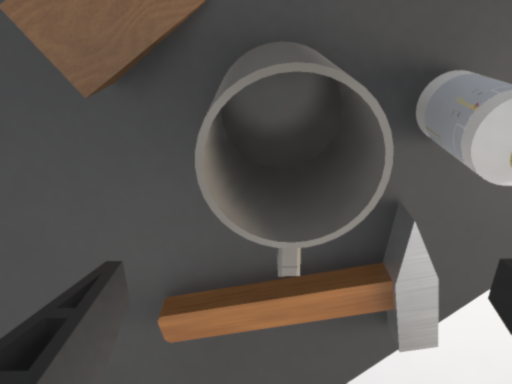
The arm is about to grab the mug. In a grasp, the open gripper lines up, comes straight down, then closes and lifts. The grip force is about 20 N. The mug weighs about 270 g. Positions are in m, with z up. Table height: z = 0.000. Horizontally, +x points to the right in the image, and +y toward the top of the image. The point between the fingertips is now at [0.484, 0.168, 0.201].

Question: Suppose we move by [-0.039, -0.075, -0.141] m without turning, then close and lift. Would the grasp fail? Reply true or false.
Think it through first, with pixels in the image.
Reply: Open fingertips: [149, 234] and [269, 233]
Their height above the table: 0.061 m
Way in: a finger hits the mug at [278, 251].
Answer: true
